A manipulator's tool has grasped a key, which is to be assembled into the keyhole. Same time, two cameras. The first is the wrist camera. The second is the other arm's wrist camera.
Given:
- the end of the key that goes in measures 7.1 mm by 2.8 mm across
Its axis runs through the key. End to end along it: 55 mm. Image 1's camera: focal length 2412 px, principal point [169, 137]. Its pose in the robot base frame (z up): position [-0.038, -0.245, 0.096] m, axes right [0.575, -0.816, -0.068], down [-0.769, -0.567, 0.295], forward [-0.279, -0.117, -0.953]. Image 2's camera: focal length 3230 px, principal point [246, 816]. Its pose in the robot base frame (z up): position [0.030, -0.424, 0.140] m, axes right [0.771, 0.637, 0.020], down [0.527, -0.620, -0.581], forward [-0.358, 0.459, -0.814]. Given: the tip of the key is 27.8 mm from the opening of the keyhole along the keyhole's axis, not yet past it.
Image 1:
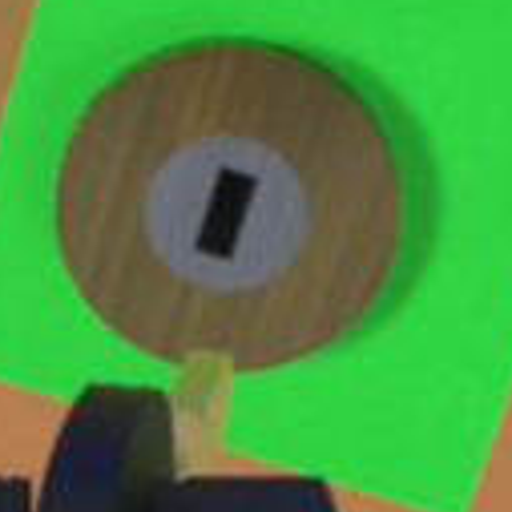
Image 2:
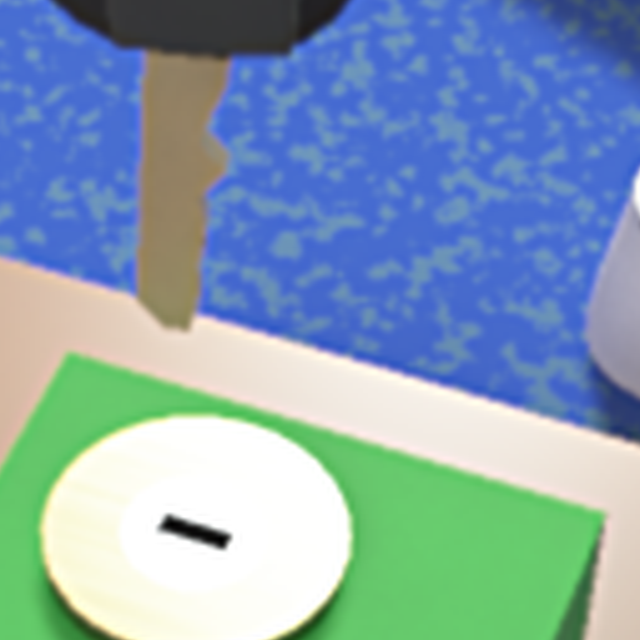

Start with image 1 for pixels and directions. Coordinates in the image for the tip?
[211, 366]

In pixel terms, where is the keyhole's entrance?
[226, 213]

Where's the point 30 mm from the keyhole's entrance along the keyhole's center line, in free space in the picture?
[205, 356]

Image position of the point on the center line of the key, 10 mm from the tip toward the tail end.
[190, 421]

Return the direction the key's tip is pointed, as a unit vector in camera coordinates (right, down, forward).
[0.15, -0.27, 0.95]

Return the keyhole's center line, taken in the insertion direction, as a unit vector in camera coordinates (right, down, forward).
[0.07, -0.29, 0.95]

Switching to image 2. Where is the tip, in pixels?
[178, 320]

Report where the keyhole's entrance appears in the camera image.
[195, 532]

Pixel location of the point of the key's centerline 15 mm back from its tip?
[184, 179]

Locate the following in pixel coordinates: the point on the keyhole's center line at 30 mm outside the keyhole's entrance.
[197, 300]

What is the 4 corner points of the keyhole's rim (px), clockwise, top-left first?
[164, 508], [239, 532], [227, 556], [151, 533]

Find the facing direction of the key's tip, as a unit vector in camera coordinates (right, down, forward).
[-0.05, 0.65, 0.76]

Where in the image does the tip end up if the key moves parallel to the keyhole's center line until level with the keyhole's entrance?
[177, 533]

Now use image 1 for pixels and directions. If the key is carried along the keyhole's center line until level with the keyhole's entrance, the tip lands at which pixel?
[229, 233]

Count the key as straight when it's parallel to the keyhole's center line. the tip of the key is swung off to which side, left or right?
right

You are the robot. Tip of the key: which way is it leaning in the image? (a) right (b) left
a

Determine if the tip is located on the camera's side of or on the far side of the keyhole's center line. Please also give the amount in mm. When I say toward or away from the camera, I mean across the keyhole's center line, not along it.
2 mm to the far side

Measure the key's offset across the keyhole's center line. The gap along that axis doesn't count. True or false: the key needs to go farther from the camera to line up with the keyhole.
False

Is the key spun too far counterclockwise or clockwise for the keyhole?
Counterclockwise

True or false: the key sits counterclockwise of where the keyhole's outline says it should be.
True.

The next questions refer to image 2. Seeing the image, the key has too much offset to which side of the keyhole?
The left

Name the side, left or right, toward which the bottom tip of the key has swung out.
left
